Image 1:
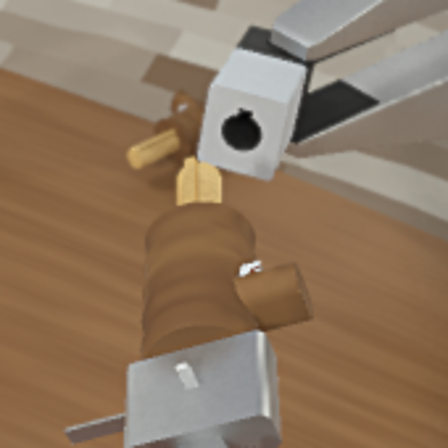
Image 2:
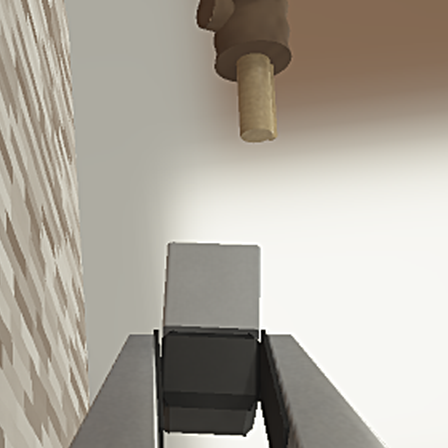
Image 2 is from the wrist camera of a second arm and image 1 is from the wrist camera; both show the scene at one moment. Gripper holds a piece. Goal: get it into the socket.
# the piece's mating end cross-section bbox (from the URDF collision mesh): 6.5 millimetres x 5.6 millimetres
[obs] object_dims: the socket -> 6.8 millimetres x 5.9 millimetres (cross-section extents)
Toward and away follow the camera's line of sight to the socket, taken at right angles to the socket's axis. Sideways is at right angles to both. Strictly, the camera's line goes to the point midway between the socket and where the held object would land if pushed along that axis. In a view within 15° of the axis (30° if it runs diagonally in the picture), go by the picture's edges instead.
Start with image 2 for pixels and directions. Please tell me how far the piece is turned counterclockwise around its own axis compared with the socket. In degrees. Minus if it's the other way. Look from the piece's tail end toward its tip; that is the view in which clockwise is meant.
29
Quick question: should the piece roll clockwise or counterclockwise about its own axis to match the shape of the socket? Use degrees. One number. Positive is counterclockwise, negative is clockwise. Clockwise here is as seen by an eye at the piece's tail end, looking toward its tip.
-29
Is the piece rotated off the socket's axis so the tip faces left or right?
right
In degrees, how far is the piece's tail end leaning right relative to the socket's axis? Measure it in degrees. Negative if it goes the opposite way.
-4
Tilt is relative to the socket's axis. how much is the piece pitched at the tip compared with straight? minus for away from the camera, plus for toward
-17°
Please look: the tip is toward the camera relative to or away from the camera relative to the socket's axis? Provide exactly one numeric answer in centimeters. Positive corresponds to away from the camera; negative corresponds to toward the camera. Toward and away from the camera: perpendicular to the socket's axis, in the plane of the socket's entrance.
0.07
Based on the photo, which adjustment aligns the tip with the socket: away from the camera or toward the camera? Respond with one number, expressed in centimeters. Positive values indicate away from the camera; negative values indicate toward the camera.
-0.07
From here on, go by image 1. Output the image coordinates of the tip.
[199, 178]
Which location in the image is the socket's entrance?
[241, 132]
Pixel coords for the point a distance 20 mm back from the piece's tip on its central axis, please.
[200, 278]
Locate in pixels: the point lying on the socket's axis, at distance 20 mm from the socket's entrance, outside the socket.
[207, 196]
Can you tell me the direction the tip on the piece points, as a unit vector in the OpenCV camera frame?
[0.00, -0.80, 0.60]
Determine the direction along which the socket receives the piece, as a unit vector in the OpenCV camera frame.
[0.27, -0.70, 0.67]
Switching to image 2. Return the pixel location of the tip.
[256, 135]
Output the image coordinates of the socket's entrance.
[212, 266]
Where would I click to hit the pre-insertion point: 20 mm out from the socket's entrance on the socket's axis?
[216, 164]
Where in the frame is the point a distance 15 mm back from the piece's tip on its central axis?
[252, 53]
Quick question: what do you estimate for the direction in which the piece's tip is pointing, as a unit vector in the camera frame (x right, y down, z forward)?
[0.03, 0.98, -0.18]
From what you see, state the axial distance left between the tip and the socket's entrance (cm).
2.67 cm
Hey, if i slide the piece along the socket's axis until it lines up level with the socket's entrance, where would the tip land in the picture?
[255, 269]
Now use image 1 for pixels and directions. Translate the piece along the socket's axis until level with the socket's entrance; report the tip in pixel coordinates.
[247, 94]
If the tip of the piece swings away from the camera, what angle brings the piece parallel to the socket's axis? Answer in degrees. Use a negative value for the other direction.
0
